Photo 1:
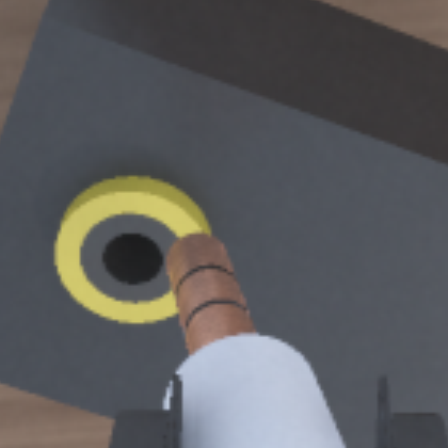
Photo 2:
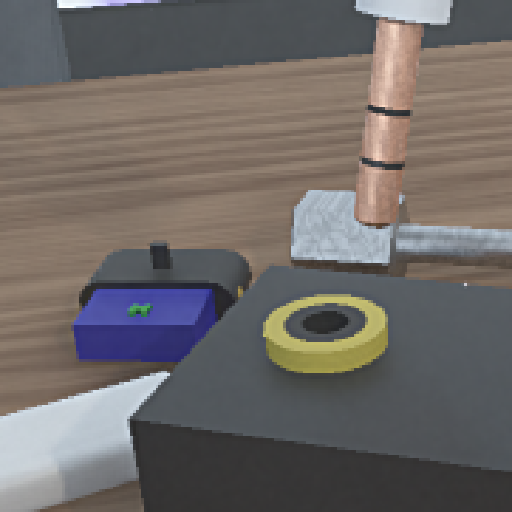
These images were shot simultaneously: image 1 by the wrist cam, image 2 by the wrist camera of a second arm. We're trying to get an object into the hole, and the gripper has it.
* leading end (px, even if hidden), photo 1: (195, 256)
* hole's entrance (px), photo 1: (132, 258)
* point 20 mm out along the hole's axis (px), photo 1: (111, 365)
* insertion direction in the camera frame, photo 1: [0.00, -0.45, 0.89]
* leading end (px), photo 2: (373, 224)
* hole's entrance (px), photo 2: (325, 322)
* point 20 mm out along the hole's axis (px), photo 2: (314, 194)
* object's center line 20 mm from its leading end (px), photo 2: (392, 87)
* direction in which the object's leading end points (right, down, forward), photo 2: [-0.15, 0.93, 0.34]
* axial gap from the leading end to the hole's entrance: 11.6 mm
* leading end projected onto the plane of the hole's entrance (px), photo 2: (378, 294)
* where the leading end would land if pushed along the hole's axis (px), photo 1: (202, 201)

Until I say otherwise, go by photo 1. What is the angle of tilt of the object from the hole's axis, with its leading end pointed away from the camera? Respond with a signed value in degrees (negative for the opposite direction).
+9.7

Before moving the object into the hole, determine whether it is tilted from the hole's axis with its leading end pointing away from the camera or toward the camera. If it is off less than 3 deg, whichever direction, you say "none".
away

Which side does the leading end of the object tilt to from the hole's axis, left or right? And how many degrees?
9.7 deg left

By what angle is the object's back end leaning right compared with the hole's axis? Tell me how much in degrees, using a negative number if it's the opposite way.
+9.7

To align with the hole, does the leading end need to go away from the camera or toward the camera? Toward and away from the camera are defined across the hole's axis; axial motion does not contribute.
away

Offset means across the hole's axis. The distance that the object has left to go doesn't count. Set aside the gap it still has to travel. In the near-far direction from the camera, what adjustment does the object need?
Move it farther from the camera.
